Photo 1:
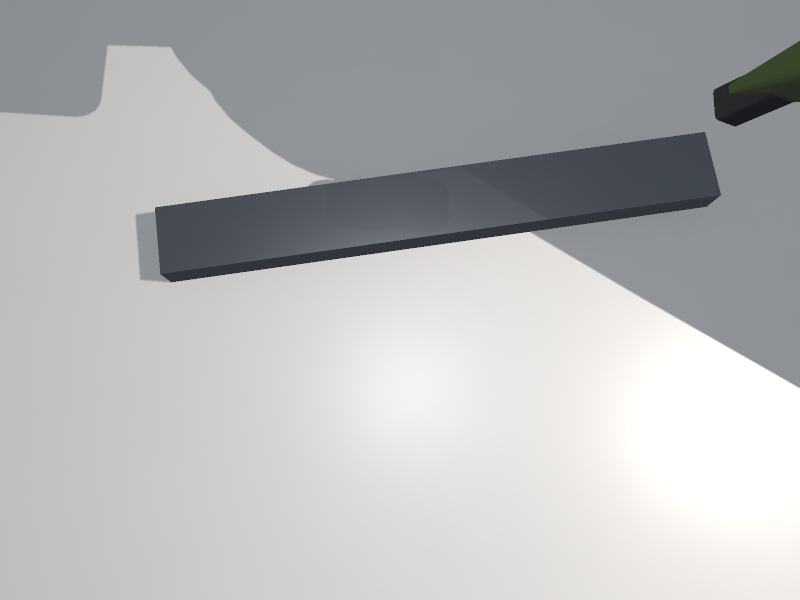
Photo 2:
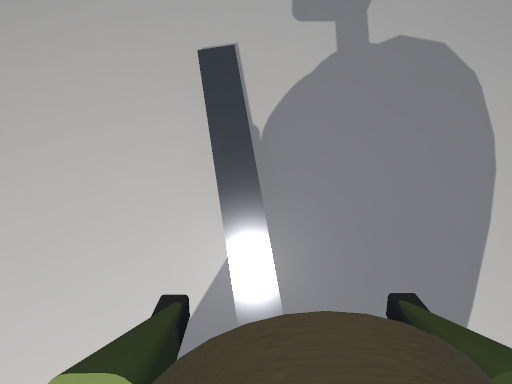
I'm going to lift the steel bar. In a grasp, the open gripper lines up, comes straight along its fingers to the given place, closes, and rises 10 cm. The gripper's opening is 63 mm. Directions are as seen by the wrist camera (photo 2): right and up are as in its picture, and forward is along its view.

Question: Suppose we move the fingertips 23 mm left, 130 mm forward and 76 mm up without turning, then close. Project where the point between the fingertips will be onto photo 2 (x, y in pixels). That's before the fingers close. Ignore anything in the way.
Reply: (237, 135)

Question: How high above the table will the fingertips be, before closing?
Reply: 26 mm

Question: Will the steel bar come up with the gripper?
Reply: No

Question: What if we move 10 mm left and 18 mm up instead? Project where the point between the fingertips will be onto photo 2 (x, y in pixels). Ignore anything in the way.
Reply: (256, 249)

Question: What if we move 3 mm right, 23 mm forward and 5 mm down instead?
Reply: (289, 299)

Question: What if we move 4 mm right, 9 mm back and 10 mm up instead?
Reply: (305, 280)

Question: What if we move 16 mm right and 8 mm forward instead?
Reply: (331, 298)

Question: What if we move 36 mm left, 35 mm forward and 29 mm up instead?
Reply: (194, 208)
